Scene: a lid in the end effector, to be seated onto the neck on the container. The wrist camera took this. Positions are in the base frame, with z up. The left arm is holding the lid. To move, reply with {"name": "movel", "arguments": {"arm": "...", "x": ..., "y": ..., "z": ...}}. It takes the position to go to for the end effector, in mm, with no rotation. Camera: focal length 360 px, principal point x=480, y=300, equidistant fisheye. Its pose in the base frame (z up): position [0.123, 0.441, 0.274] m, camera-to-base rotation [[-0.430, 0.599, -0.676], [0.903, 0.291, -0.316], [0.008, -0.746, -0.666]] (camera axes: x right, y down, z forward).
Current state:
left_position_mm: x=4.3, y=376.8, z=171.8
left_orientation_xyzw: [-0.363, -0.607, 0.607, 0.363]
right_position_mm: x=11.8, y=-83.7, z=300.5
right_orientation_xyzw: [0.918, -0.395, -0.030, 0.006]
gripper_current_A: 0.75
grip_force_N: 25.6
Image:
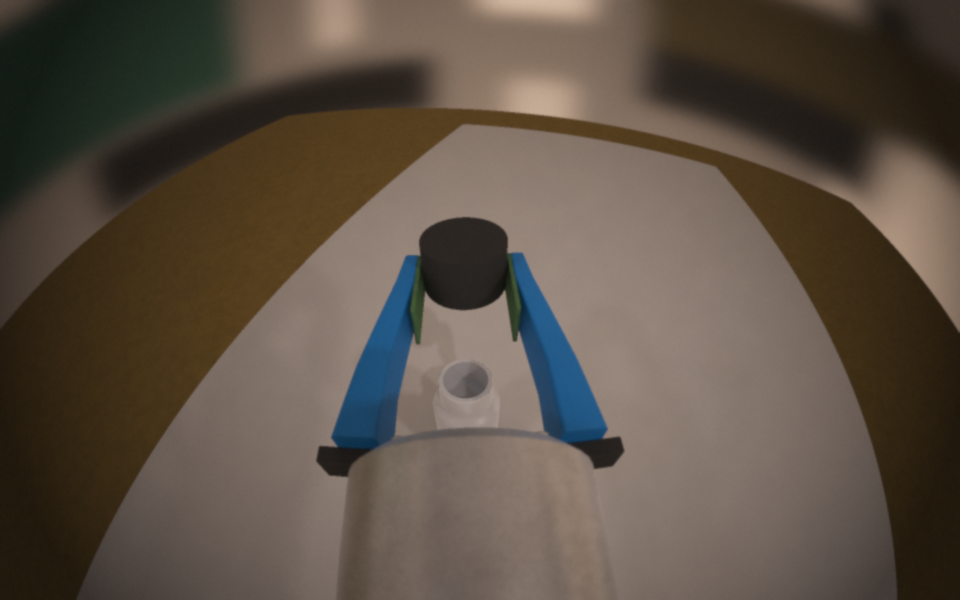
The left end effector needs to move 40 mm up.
{"name": "movel", "arguments": {"arm": "left", "x": 4.3, "y": 376.8, "z": 211.8}}
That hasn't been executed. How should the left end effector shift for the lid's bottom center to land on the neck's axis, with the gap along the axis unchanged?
{"name": "movel", "arguments": {"arm": "left", "x": 8.6, "y": 377.6, "z": 171.8}}
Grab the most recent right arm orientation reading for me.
[0.918, -0.395, -0.030, 0.006]
